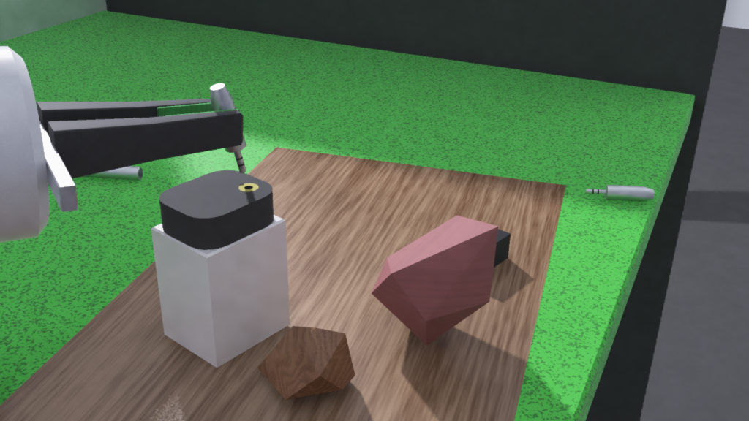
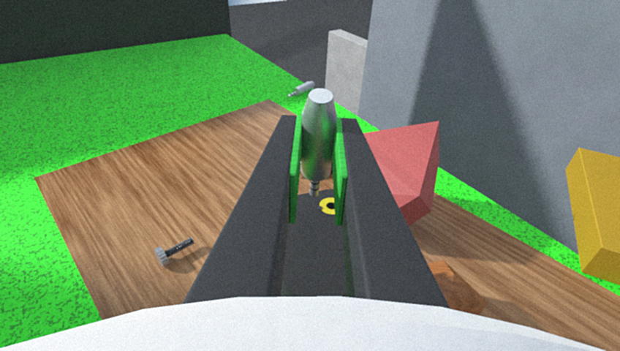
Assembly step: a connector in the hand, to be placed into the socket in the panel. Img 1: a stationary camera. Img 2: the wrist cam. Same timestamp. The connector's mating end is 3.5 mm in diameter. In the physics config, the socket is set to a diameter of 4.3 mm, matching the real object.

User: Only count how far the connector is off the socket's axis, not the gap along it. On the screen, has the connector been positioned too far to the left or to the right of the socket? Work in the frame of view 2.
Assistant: It has been positioned too far to the left.
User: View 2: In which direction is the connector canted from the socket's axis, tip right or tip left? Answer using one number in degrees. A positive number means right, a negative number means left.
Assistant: -0.7
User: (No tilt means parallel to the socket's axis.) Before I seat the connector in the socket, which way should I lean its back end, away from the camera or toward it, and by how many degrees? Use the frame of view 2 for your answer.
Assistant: Away from the camera, by 12.3 degrees.
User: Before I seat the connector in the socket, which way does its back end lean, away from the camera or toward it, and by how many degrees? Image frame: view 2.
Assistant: Toward the camera, by 12.3 degrees.
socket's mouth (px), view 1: (248, 187)
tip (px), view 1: (243, 172)
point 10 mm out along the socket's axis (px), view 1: (247, 168)
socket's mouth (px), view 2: (331, 205)
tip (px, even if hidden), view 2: (314, 194)
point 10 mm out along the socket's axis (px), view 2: (333, 186)
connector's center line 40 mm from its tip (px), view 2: (319, 112)
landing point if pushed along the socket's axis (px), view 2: (313, 204)
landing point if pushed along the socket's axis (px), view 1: (243, 181)
